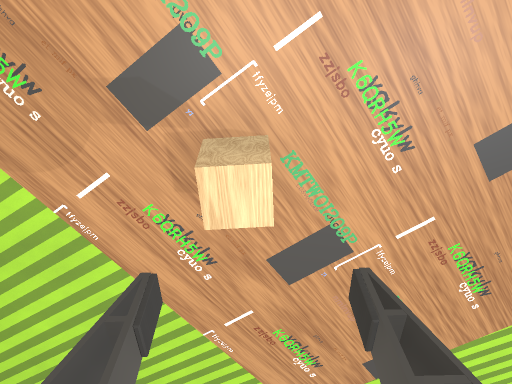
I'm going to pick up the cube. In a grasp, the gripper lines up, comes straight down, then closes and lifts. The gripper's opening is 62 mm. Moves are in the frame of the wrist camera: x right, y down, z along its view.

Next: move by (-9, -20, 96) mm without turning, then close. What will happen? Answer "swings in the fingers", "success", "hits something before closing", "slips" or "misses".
success

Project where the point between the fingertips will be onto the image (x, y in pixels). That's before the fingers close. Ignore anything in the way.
(241, 209)

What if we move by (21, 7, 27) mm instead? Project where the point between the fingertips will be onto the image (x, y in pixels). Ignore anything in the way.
(306, 284)

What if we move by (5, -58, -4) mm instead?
(269, 105)

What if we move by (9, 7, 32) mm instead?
(276, 281)

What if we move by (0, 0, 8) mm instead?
(255, 279)

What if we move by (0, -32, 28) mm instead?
(255, 187)

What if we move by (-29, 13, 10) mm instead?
(172, 314)
